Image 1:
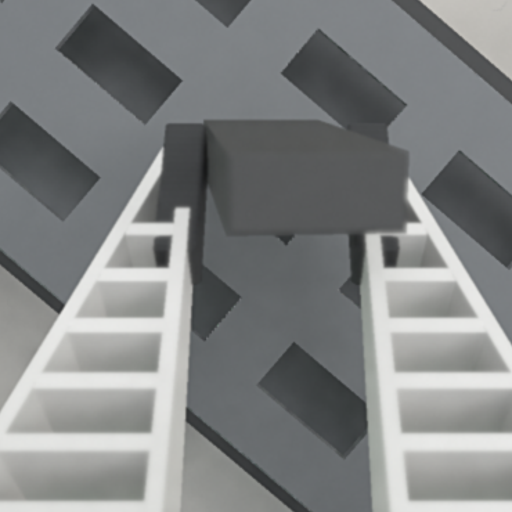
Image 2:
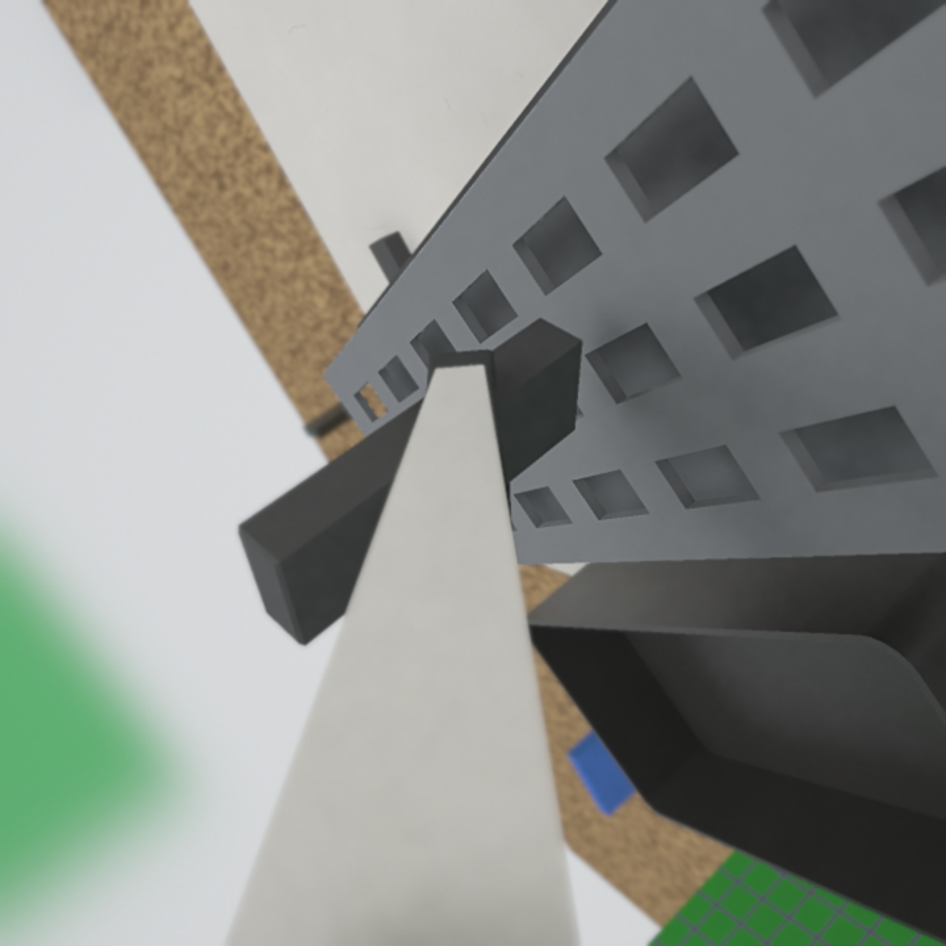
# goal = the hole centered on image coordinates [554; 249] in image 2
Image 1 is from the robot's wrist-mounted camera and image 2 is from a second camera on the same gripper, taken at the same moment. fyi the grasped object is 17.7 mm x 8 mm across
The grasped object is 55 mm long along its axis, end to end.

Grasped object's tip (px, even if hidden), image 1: [260, 145]
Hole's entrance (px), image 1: [343, 89]
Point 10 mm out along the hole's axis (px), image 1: [348, 83]
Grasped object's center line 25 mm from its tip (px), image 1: [280, 161]
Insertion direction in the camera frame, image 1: [0.00, -0.04, 1.00]
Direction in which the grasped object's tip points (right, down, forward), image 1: [-0.12, -0.14, 0.98]
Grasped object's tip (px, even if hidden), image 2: [560, 373]
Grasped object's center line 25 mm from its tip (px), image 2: [443, 461]
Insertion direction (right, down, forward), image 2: [0.76, -0.56, 0.33]
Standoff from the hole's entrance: 8.4 mm
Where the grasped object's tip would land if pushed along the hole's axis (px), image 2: [599, 345]
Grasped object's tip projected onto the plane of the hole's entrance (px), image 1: [261, 146]

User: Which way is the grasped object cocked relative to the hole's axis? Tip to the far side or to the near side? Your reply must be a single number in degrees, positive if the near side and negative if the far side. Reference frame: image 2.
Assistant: -9

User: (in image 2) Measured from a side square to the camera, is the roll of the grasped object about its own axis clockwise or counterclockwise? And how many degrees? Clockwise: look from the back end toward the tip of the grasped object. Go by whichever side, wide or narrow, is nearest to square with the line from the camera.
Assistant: 36° counterclockwise

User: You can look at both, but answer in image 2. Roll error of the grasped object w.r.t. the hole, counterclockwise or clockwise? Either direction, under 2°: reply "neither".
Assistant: Counterclockwise

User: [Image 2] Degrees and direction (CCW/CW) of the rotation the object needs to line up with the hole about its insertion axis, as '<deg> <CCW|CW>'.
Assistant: 41 CW

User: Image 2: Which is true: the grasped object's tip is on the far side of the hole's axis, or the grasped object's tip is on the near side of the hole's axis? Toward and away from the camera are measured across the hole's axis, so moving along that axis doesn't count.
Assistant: Far side

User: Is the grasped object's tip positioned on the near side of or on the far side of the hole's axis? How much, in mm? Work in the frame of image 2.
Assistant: 4.3 mm to the far side

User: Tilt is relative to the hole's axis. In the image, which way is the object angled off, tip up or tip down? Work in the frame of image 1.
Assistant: Tip up

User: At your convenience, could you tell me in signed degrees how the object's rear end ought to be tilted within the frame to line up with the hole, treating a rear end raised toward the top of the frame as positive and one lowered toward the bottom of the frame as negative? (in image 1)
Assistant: +6°
